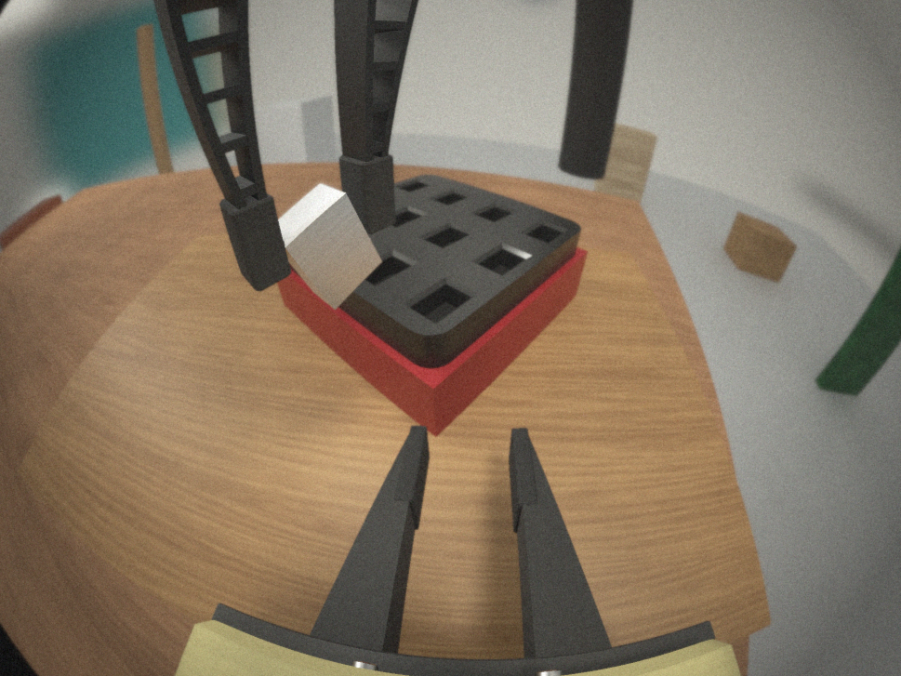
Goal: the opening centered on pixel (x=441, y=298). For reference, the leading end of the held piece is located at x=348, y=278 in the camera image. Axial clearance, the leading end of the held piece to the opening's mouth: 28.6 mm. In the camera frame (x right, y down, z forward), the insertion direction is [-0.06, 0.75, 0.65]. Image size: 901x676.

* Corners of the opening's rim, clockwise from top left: x=409, y=303, x=446, y=280, x=472, y=293, x=435, y=319
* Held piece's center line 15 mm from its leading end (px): x=322, y=241
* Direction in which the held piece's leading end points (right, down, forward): [0.15, 0.52, 0.84]
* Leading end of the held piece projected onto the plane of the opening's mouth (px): x=363, y=352
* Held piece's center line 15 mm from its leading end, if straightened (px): x=339, y=228

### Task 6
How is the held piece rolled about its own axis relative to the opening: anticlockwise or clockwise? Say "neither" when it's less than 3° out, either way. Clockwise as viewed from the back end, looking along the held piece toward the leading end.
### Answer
neither

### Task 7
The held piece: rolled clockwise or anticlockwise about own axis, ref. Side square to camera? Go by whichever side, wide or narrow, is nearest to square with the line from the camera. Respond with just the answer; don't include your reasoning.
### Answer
Anticlockwise

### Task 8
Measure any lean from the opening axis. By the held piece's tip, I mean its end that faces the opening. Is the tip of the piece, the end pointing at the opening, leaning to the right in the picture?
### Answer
Yes

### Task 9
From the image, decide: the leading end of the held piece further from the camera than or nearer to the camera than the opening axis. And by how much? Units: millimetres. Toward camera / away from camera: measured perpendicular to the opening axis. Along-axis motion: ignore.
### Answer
24.3 mm nearer

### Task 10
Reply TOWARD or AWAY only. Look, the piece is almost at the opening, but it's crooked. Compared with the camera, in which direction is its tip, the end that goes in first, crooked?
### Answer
AWAY

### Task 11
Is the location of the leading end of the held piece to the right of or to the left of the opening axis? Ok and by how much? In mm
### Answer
28.8 mm left
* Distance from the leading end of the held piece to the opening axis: 37.7 mm
